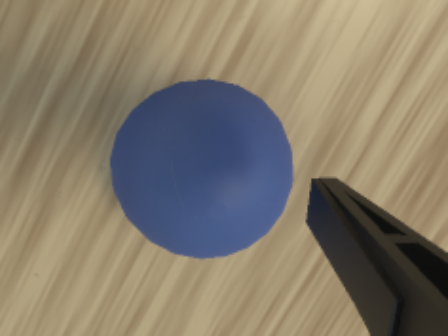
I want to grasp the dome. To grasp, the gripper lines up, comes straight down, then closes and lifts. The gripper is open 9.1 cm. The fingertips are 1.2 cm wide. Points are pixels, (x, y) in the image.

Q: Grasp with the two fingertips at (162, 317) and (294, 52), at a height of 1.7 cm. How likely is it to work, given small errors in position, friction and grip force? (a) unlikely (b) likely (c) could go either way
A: c
